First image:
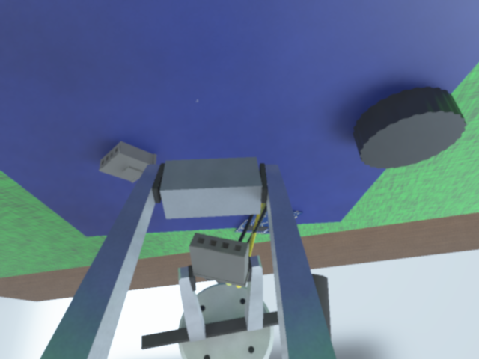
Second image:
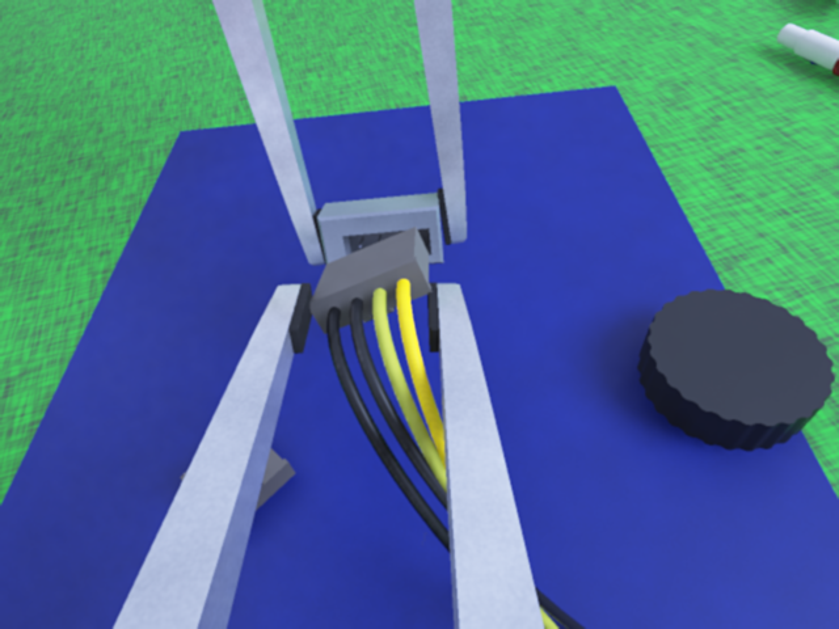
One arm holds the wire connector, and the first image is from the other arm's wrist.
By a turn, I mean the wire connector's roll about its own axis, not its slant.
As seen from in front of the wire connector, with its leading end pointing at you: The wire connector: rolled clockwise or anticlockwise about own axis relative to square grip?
clockwise

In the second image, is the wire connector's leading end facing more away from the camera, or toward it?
away

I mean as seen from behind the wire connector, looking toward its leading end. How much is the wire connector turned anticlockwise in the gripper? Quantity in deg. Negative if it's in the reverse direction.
24
